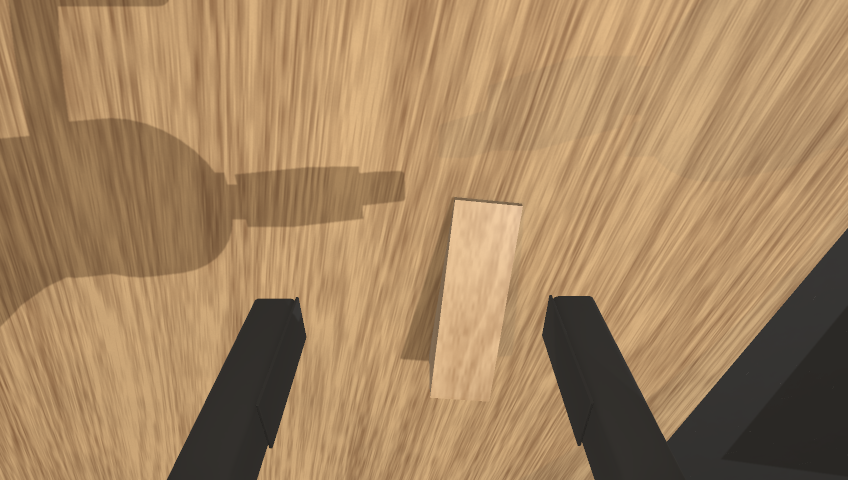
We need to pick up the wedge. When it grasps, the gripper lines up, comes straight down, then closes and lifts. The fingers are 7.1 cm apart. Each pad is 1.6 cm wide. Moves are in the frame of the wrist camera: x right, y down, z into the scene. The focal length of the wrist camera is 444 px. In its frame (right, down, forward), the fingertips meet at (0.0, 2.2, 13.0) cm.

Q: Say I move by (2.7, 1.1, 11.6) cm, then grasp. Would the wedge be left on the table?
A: No

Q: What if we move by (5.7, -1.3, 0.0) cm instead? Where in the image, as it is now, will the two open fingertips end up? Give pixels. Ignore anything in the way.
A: (497, 274) and (740, 272)

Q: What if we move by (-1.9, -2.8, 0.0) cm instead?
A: (239, 221) and (481, 219)

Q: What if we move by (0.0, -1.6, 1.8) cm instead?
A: (317, 261) and (530, 259)
